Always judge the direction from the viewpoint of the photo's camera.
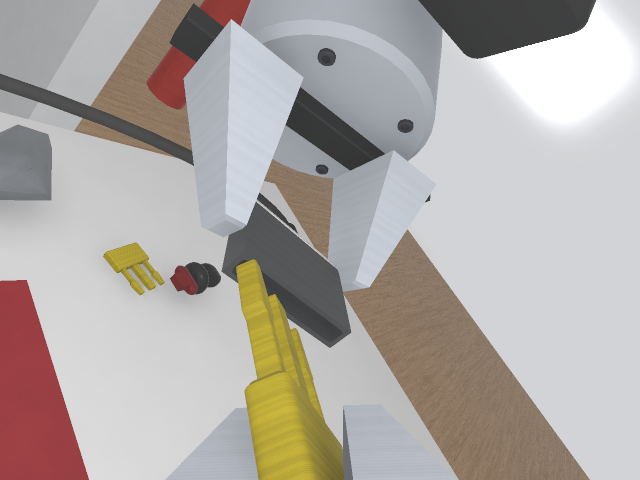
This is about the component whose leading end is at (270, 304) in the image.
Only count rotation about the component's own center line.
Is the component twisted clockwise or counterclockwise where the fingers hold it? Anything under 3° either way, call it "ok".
Counterclockwise
